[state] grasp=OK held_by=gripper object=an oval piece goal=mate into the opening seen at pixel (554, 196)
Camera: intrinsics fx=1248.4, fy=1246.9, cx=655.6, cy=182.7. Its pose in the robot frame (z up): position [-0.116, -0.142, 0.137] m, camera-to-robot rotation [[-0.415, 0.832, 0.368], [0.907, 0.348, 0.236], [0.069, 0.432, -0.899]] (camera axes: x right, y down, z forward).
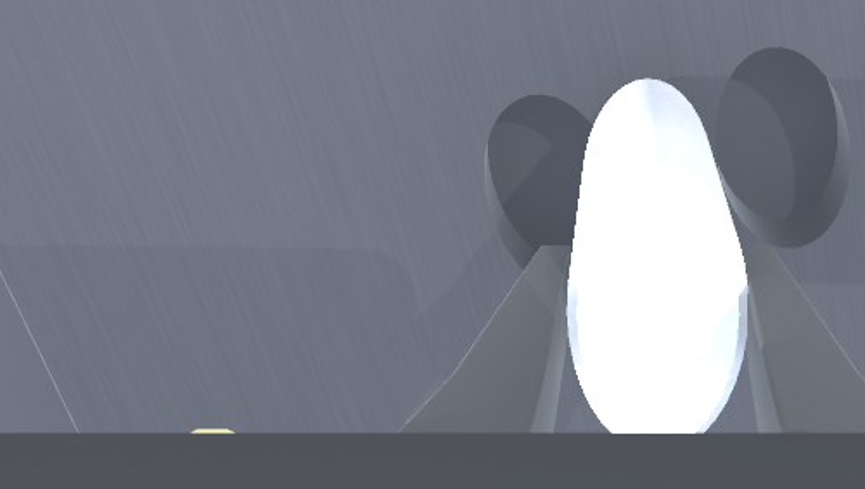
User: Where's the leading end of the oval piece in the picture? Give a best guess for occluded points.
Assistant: (648, 188)
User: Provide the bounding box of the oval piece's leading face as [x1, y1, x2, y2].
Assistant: [590, 86, 706, 285]
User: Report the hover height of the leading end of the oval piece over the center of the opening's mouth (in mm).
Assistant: 3.8
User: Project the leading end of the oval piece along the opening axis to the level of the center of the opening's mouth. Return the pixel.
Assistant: (646, 173)
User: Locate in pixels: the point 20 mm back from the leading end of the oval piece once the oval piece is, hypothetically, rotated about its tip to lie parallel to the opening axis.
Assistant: (661, 280)
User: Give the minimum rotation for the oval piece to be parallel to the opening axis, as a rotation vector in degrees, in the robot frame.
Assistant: [-7, 9, 0]
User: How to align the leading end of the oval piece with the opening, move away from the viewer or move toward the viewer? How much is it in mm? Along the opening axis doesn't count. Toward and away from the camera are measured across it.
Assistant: 2.2 mm away
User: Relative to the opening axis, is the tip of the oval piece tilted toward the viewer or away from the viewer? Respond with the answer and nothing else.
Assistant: Away
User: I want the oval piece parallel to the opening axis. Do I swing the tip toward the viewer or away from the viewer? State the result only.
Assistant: Toward
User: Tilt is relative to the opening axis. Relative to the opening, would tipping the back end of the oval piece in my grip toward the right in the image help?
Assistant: Yes
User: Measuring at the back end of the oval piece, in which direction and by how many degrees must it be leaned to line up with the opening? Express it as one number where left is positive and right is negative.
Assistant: -2°
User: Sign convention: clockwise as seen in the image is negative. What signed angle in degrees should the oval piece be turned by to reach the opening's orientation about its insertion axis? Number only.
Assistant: 11
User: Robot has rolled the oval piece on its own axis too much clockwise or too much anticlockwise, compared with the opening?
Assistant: clockwise
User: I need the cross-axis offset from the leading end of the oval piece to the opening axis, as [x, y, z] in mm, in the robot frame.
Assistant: [6.6, -8.2, 0.0]
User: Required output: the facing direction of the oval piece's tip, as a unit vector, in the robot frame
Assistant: [0.16, 0.12, -0.98]
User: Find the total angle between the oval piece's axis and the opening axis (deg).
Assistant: 11
